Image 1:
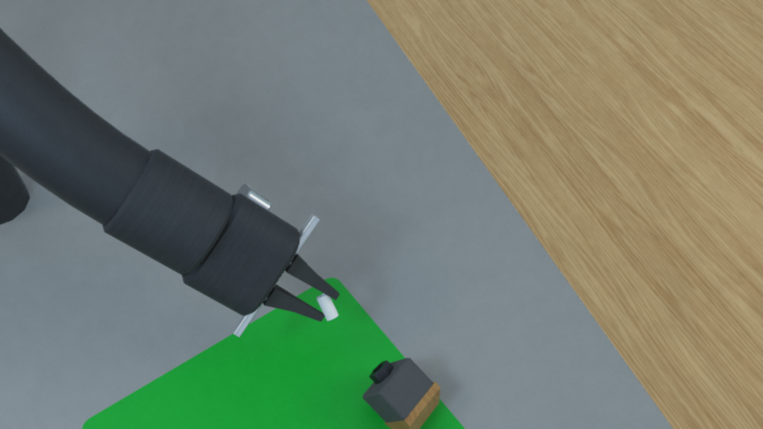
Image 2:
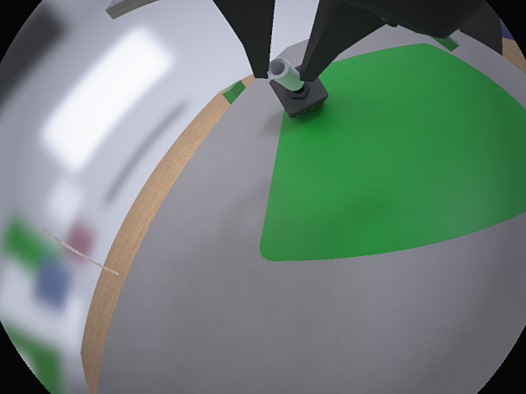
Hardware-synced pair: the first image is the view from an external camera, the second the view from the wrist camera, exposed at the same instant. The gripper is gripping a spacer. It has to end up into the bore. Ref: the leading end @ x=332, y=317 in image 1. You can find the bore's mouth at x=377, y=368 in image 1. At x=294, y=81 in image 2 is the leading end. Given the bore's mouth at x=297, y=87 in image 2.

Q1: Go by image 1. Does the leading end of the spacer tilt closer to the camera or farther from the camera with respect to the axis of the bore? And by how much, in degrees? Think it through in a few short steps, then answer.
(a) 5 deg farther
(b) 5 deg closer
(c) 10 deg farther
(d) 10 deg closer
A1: If it were straight, the spacer would be seen about 83° from end-on
It's seen about 78° from end-on
Its rear end leans 83 - 78 = 5° closer to the camera, so its leading end points farther from the camera
=> a
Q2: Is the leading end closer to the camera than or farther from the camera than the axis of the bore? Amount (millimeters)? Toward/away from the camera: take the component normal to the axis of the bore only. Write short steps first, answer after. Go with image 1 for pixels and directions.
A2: Image 1: leading end at x=332, y=317, bore at x=377, y=368
Image 2: leading end at x=294, y=81, bore at x=297, y=87
Let g be the gap along the axis, d the offset away from image 1's camera, and s the offset to the right in image 1
s ≈ 1.7 mm
In image 1 it looks 56.8 mm out along the axis: 0.98 g + 0.21 d = 56.8
In image 2 it looks 3.5 mm out along the axis: 0.25 g - 0.97 d - 0.02 s = 3.5
Solving: g = 55.7 mm, d = 10.7 mm
=> 10.7 mm farther
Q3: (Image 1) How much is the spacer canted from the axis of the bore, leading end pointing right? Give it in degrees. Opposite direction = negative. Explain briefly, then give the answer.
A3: Leading end at x=332, y=317
20 mm back along its center line: x=322, y=296
If it were straight, that would be at x=316, y=300
The difference has a component of 7.1 px right
At about 1.19 px/mm, that's 7.1 / 1.19 = 6.0 mm
Its rear end leans asin(6.0 / 20) = 17° that way, so its leading end points left
=> -17
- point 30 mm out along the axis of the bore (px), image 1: x=353, y=342
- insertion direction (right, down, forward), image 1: [0.68, 0.73, 0.07]
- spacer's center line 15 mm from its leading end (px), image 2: x=283, y=72
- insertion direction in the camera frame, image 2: [0.21, -0.31, 0.93]
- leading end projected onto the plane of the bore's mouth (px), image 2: x=297, y=99
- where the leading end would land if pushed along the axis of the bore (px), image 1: x=377, y=364
